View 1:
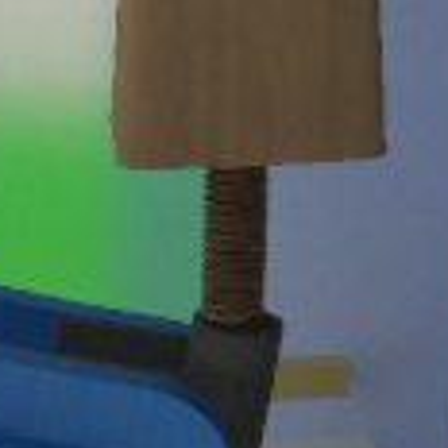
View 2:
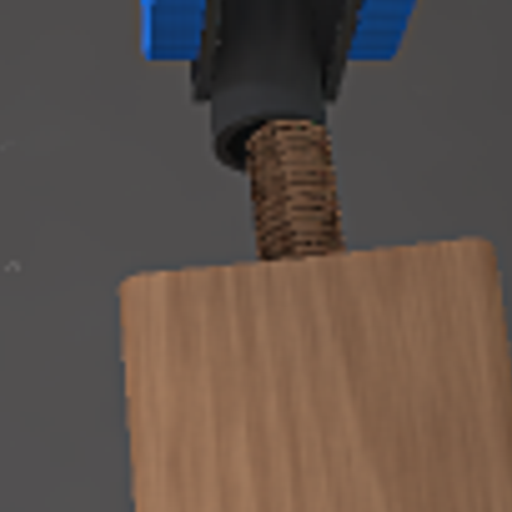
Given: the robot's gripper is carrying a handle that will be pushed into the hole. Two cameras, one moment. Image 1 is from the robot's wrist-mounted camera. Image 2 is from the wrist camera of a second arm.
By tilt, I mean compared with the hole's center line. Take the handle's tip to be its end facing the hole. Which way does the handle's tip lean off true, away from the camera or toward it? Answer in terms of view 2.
Away

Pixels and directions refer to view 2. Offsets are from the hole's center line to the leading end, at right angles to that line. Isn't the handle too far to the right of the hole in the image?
Yes

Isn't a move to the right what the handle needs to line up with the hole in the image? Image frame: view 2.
No

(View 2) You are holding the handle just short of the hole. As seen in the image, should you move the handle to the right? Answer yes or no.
No
